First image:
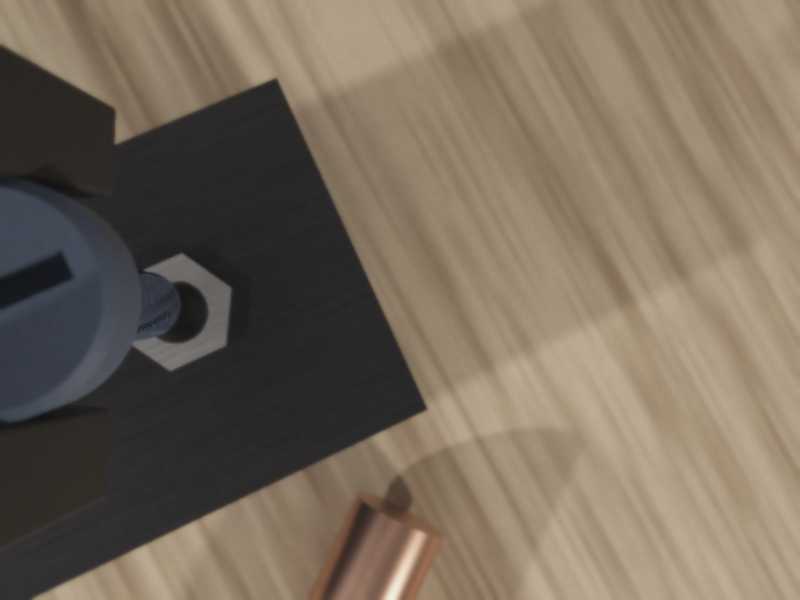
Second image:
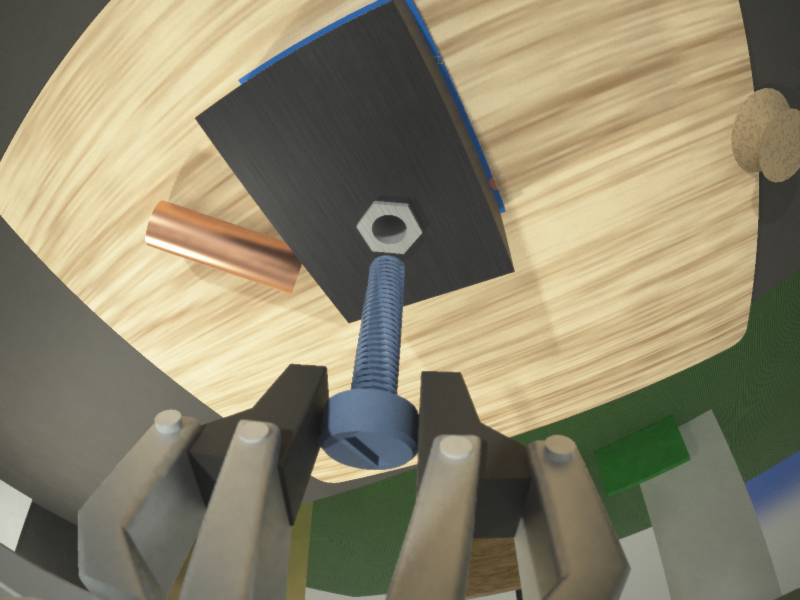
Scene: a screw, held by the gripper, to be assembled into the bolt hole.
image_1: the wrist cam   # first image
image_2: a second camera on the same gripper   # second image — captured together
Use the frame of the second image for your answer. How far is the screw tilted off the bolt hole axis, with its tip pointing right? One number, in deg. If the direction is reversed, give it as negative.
0

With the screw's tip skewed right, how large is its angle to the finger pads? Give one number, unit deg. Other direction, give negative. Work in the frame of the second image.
0

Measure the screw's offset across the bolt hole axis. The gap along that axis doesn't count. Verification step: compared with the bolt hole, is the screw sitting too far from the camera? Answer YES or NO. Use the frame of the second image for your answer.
NO

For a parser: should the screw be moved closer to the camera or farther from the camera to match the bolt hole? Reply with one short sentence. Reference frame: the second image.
It should be moved farther from the camera.
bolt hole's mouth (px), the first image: [176, 312]
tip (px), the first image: [146, 305]
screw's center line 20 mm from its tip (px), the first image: [109, 303]
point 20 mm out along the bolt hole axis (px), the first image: [150, 313]
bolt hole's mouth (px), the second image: [389, 229]
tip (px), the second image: [387, 268]
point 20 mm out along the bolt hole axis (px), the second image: [383, 270]
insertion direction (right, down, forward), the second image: [0.05, -0.68, 0.73]
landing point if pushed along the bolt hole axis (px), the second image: [393, 228]
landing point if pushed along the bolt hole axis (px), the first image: [172, 305]
